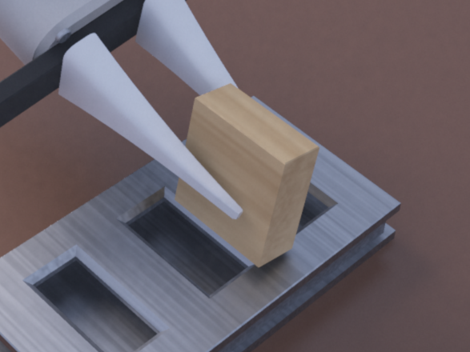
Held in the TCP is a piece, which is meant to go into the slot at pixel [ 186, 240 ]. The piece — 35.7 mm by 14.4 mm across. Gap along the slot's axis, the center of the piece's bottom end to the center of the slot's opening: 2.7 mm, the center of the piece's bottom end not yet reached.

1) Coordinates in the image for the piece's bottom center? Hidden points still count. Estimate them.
x=232, y=224
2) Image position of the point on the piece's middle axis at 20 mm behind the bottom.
x=244, y=172
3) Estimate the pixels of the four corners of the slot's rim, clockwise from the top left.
x=125, y=218, x=164, y=192, x=248, y=262, x=209, y=291
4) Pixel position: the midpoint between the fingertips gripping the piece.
x=264, y=194
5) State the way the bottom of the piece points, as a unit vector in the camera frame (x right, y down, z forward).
[-0.20, 0.81, 0.55]
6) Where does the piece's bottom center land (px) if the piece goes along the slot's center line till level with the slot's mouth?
x=232, y=230
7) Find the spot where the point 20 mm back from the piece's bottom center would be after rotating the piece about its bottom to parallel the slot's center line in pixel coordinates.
x=235, y=178
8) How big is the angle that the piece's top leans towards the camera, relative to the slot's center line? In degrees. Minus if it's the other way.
-9
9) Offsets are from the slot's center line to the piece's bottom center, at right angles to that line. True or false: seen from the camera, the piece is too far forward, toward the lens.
False
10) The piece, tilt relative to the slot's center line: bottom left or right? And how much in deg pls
8° left
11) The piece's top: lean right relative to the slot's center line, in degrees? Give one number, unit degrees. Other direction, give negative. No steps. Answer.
8
